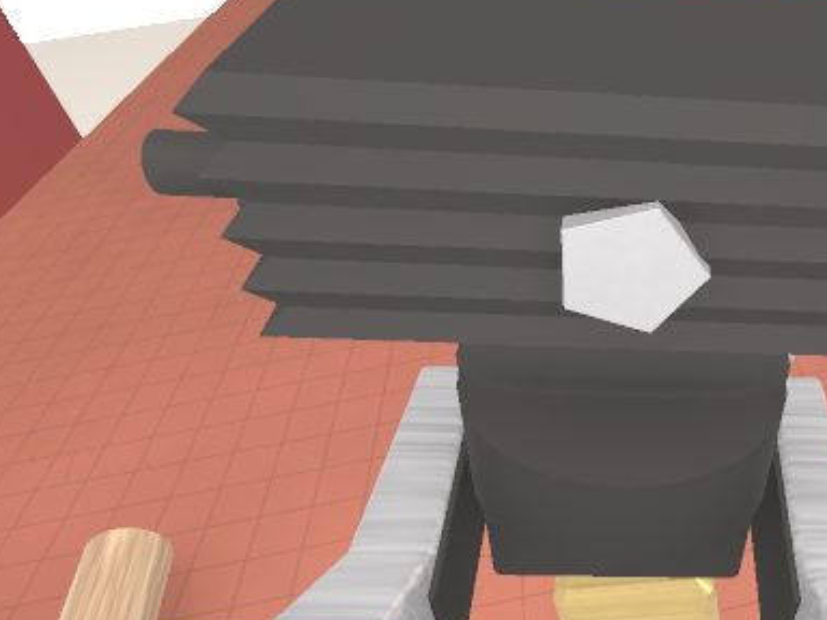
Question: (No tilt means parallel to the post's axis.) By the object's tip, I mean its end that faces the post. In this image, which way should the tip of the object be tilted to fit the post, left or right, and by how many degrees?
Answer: Right, 8.9 degrees
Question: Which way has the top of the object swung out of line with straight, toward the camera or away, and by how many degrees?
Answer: Toward the camera, 5.1°
